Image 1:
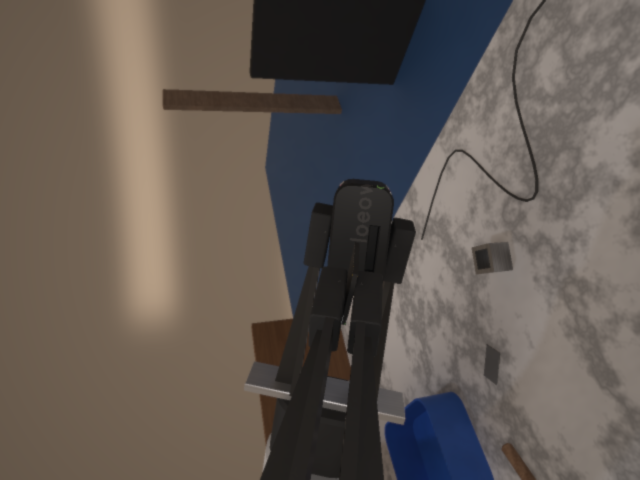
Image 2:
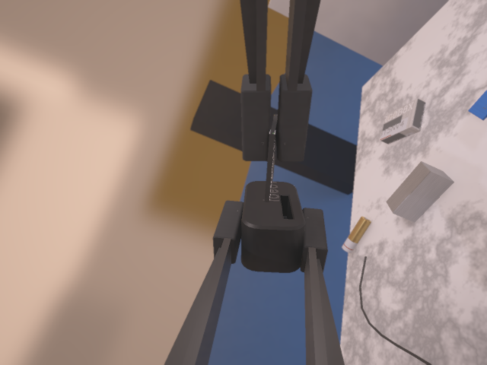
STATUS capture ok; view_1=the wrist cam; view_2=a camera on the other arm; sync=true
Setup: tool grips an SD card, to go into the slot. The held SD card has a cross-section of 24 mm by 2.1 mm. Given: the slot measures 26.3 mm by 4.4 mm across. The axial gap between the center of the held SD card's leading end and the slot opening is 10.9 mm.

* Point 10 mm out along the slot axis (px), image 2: (287, 187)
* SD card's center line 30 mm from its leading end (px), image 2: (274, 127)
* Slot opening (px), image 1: (371, 252)

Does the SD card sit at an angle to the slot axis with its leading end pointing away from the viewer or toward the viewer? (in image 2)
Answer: Away

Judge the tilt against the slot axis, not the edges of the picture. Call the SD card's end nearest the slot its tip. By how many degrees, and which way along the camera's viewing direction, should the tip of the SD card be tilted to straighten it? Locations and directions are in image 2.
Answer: 8.4° toward the camera
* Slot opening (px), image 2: (286, 205)
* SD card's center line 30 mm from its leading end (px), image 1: (349, 298)
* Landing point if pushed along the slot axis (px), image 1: (352, 258)

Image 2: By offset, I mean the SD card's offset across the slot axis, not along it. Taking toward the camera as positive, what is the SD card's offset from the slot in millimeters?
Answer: 4.9 mm
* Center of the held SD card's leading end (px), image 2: (269, 188)
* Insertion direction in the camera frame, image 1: [0.11, -0.24, 0.96]

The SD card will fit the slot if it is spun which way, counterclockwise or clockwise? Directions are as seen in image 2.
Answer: counterclockwise

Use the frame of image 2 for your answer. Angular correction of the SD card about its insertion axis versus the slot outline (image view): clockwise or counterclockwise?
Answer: counterclockwise
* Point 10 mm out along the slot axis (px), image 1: (372, 258)
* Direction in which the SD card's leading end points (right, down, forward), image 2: [-0.02, 0.86, 0.51]
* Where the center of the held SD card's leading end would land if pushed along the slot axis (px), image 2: (268, 208)
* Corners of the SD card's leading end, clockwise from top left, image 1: (355, 241), (359, 242), (348, 287), (344, 286)

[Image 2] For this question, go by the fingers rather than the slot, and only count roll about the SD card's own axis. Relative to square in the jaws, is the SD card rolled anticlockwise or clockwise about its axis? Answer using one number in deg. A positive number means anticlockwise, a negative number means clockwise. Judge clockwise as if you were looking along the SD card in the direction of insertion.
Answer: -6.3
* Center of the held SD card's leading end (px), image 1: (351, 265)

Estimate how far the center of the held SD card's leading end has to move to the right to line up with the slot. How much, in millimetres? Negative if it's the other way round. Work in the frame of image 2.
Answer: 8.8

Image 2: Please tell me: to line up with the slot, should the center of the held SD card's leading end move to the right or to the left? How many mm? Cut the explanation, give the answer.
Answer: Right, 8.8 mm

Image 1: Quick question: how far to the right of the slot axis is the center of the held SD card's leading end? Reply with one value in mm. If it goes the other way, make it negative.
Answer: -9.5

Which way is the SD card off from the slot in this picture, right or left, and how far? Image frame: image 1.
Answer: Left, 9.5 mm

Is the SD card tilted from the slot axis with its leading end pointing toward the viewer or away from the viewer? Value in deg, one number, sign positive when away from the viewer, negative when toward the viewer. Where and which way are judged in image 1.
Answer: -8.6

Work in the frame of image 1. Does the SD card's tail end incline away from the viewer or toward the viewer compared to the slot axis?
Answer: Away
